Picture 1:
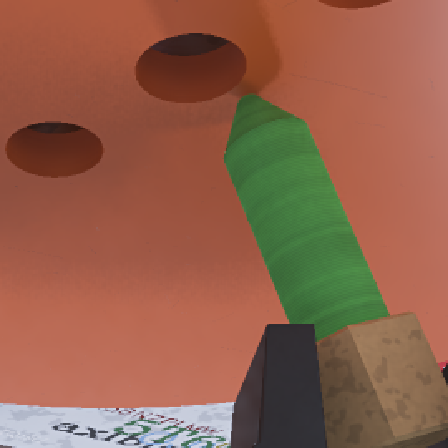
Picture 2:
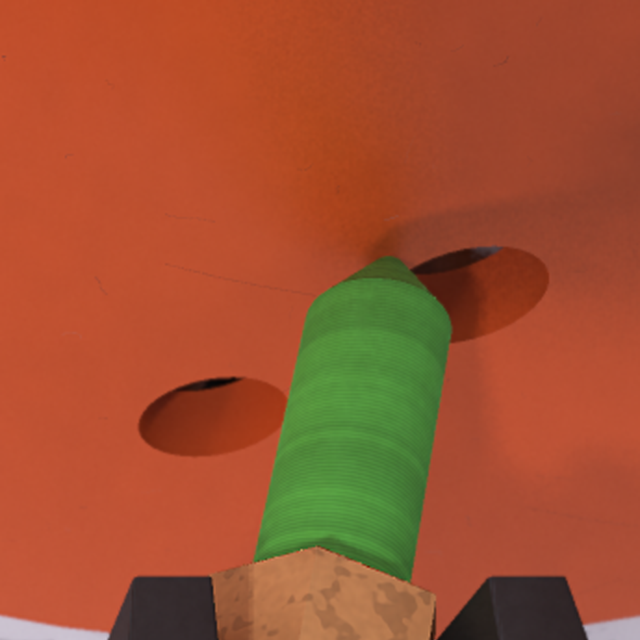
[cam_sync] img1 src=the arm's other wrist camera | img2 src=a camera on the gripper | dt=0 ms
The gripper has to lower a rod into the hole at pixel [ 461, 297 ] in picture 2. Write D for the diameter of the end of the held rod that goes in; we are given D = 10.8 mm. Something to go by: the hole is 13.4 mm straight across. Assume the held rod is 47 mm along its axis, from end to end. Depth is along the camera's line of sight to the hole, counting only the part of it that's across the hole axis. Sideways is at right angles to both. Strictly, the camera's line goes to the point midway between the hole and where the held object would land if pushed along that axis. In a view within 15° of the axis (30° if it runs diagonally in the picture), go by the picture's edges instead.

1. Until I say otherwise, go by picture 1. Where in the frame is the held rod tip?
x=246, y=99
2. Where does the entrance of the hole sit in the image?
x=190, y=69
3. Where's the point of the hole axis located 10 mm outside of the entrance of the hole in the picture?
x=193, y=140
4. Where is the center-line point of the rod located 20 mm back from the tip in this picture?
x=305, y=240
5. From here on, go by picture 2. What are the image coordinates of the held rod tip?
x=388, y=266
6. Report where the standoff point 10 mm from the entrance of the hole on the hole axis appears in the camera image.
x=484, y=401
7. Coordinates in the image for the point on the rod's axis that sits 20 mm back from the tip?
x=351, y=464
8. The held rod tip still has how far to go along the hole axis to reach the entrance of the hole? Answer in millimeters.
0.5 mm
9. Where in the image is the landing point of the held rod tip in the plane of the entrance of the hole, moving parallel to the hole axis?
x=387, y=261
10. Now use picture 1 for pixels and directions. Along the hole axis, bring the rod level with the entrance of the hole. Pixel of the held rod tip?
x=246, y=95
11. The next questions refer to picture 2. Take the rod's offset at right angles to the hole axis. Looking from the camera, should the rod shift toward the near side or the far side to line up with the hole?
Far side
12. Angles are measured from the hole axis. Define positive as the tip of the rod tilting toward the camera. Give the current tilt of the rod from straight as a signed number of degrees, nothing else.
-12
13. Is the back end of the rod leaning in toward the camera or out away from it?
toward
